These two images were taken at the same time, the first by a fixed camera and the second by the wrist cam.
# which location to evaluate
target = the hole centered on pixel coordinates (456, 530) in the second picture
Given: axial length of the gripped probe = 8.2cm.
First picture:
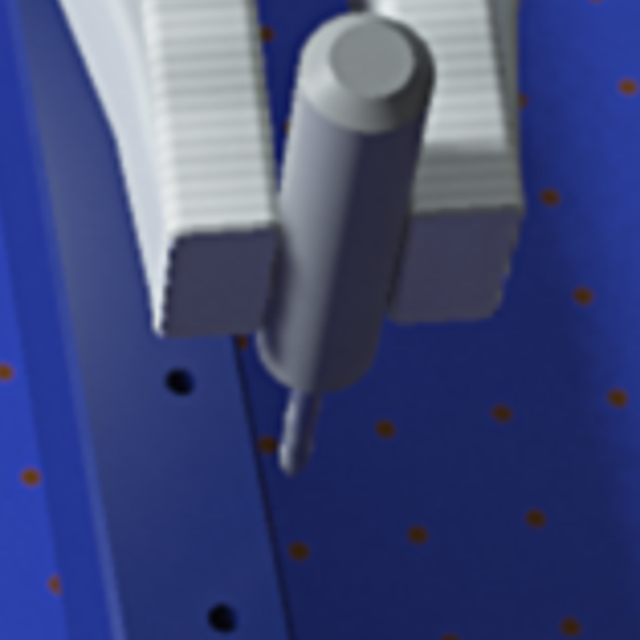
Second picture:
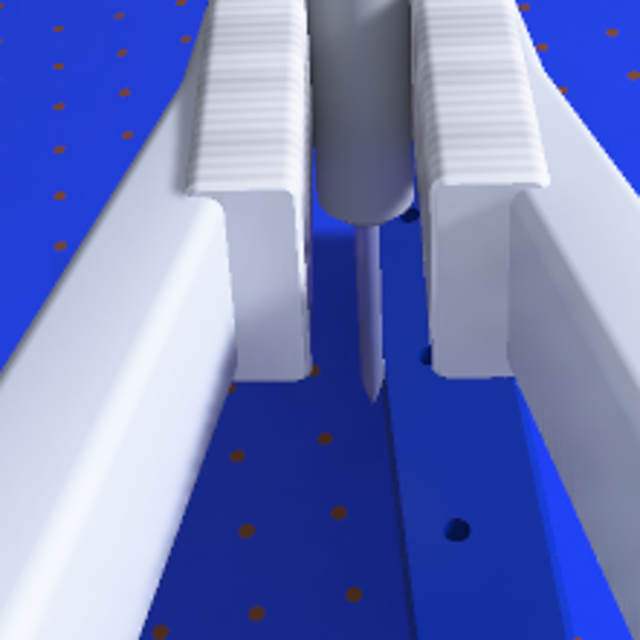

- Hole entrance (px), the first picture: [180, 381]
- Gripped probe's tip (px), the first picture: [291, 475]
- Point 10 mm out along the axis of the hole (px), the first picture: [196, 328]
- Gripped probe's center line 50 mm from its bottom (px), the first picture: [335, 242]
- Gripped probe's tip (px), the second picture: [373, 402]
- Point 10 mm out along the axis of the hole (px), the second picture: [446, 474]
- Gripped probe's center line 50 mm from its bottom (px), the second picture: [359, 41]
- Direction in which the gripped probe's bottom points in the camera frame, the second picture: [0.08, 0.86, 0.51]
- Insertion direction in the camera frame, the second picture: [0.20, 0.79, 0.58]
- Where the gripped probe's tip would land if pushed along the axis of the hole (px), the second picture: [380, 436]
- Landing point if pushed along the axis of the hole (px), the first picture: [279, 507]

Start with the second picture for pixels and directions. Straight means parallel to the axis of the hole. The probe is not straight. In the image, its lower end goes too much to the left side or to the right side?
left

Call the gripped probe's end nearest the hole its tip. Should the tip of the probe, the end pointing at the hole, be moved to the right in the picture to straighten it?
Yes

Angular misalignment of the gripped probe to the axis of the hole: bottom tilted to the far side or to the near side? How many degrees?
Near side, 5.3°

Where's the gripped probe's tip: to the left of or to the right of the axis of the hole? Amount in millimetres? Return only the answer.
Left, 7 mm

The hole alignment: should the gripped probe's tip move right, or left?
Right

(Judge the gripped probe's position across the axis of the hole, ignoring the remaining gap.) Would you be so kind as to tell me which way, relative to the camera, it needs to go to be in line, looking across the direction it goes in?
Toward the camera

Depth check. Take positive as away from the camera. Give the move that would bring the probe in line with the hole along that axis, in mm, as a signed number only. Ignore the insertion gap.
-15
